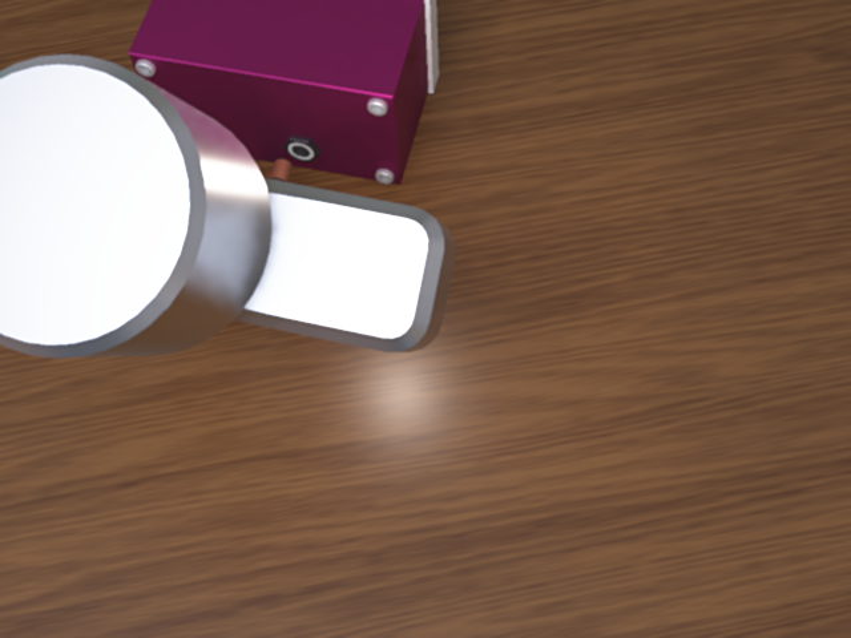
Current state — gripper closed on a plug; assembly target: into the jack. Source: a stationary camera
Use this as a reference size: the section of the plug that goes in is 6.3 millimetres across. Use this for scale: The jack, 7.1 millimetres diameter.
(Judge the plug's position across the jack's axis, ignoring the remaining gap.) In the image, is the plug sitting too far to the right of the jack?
No
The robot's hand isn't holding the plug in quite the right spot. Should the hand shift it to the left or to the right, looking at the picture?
It should shift it to the right.
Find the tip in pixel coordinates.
[283, 162]
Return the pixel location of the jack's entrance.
[300, 151]
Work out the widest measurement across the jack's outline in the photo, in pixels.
20 px
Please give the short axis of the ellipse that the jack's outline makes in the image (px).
11 px
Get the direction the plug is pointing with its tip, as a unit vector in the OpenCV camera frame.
[0.17, -0.87, 0.47]
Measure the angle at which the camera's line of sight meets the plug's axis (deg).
56.4°
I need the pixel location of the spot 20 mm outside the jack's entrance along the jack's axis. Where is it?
[285, 195]
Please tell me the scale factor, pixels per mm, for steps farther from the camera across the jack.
1.5
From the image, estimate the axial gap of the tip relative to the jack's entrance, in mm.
7.0 mm
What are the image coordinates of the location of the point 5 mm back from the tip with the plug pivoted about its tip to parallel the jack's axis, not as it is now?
[280, 173]
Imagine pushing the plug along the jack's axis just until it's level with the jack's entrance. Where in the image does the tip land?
[289, 147]
